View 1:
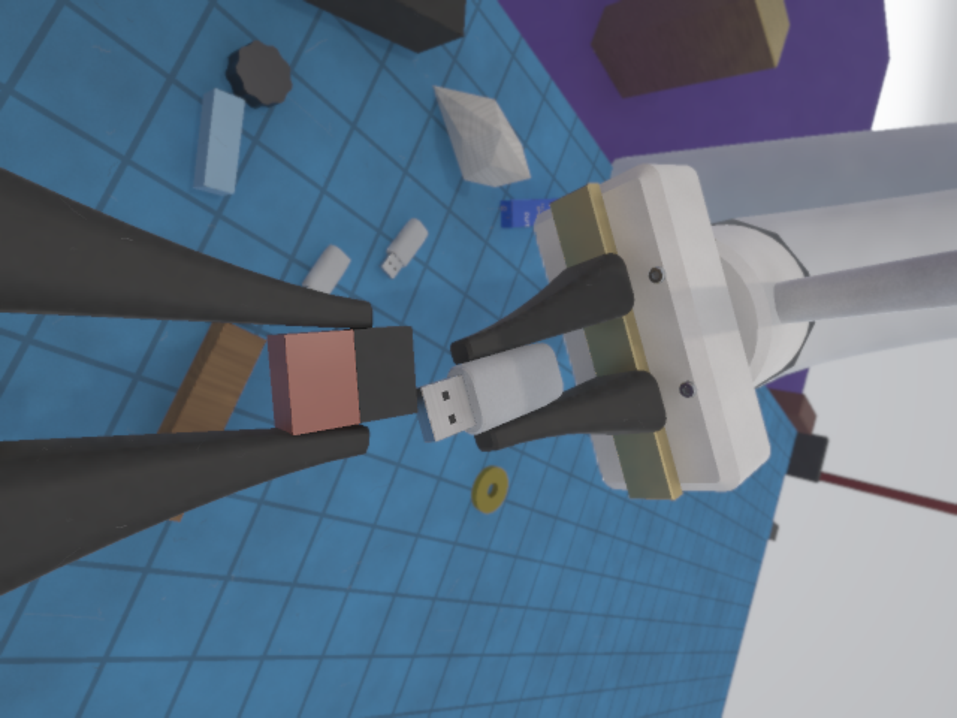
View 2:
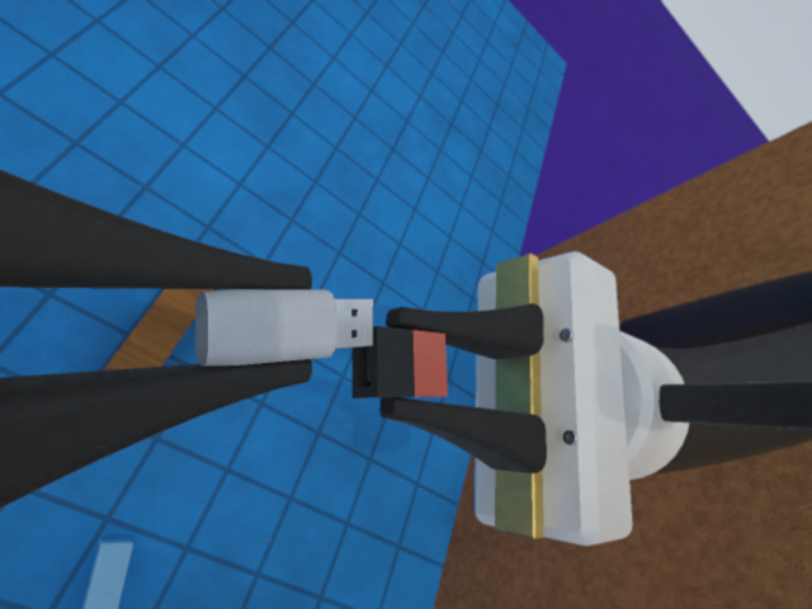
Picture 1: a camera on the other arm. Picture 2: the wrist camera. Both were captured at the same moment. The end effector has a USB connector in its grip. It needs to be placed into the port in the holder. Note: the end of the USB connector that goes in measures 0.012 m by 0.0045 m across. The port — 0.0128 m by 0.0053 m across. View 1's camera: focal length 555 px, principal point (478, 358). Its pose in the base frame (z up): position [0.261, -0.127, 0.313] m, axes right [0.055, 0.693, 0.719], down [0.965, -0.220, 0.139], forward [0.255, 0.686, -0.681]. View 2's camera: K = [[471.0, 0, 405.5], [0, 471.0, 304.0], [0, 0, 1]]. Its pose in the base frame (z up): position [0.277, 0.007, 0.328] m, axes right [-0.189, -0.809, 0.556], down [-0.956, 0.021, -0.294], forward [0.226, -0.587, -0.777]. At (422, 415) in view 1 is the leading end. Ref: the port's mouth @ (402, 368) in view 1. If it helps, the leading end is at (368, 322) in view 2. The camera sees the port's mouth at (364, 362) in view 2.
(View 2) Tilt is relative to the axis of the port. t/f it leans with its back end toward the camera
false
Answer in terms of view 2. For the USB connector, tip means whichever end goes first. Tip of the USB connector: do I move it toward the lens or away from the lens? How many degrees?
Away from the lens, 4.9°
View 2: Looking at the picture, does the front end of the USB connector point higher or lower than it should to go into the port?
higher
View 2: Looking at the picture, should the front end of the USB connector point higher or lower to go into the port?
lower
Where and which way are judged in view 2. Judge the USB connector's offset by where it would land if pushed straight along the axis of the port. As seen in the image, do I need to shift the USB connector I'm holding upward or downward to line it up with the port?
downward
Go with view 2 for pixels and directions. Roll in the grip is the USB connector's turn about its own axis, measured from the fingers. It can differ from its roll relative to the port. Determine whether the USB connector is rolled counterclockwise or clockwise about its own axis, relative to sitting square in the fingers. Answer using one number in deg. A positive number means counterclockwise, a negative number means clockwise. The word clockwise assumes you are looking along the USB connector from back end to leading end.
0.0
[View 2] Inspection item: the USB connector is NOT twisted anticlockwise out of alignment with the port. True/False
True
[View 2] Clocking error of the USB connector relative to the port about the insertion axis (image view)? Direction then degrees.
CW 10.8 deg
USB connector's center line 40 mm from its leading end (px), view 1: (542, 372)
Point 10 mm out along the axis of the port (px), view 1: (441, 363)
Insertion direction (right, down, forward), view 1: [-0.79, 0.10, -0.60]
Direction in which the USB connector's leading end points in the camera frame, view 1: [-0.72, 0.21, -0.66]
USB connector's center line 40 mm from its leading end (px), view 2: (206, 328)
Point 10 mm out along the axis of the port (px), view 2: (332, 361)
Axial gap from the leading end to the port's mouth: 2 mm
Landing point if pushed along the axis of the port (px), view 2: (374, 322)
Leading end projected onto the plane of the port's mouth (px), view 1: (415, 417)
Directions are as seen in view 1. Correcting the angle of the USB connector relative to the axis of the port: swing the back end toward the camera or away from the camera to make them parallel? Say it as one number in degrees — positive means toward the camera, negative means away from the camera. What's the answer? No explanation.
4.8
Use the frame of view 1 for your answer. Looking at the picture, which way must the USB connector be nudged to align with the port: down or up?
Up
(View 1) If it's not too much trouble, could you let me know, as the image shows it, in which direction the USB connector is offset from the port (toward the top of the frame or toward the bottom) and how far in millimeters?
Toward the bottom of the frame, 11 mm
